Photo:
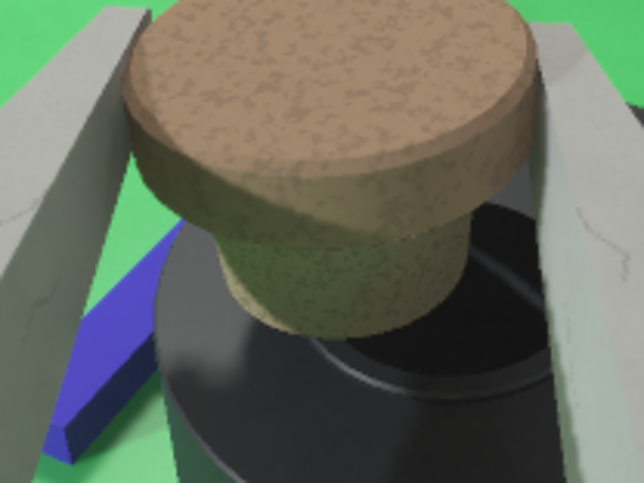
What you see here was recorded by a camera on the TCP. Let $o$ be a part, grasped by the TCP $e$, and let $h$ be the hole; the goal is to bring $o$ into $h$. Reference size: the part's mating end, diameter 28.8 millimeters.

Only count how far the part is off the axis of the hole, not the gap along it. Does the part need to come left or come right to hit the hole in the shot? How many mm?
Right, 11.1 mm
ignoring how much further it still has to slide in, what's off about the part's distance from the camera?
it's too close
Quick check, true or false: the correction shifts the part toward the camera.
False
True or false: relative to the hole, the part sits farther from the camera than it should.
False
